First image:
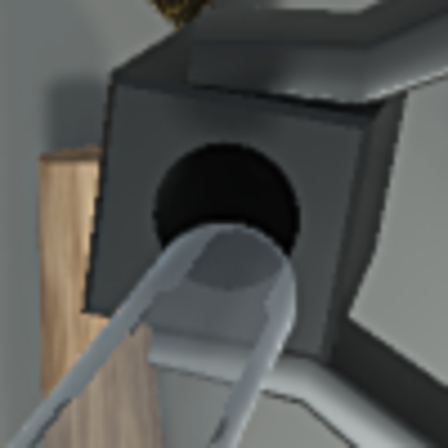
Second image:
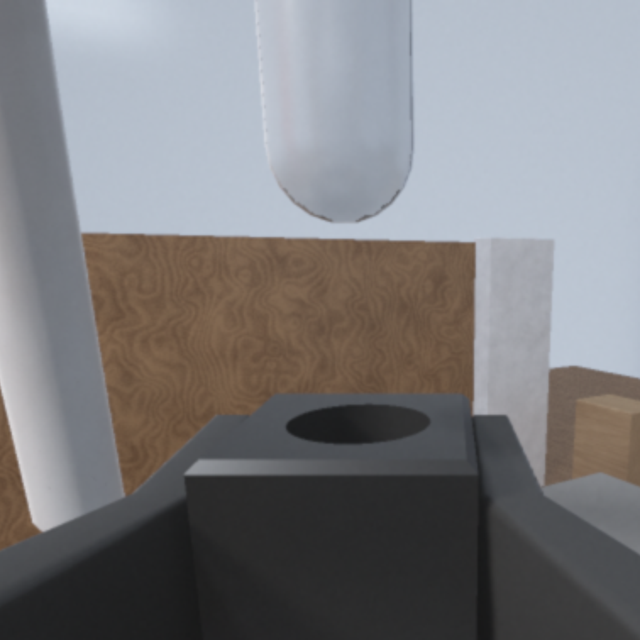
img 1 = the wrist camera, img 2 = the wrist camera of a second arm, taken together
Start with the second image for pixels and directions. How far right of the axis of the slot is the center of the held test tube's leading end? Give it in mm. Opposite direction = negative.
-1

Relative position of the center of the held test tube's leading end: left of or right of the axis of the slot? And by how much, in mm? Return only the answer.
1 mm left

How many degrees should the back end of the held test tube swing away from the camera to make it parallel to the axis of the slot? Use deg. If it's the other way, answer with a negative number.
1

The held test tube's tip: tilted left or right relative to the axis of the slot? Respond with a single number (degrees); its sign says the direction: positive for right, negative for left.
0

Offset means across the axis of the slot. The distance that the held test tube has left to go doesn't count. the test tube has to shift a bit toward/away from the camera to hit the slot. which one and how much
away, 5 mm

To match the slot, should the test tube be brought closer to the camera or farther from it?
Farther

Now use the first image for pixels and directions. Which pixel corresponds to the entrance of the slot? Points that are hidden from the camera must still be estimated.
(225, 217)

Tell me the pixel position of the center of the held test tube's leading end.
(234, 279)

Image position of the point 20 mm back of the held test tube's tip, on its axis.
(193, 345)

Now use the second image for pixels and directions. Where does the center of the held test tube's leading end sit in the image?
(344, 222)

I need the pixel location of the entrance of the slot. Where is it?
(359, 422)

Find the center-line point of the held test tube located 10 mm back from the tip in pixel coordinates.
(339, 103)

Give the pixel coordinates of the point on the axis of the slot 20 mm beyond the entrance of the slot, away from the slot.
(351, 229)

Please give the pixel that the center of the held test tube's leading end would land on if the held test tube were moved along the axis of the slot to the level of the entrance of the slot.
(352, 435)

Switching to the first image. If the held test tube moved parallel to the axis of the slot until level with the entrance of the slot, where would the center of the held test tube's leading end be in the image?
(270, 225)

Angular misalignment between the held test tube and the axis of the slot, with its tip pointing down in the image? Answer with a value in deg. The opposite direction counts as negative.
0

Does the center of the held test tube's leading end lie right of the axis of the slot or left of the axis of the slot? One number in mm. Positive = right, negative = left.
5

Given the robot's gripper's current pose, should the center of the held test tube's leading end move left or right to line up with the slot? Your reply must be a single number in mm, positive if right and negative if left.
-5
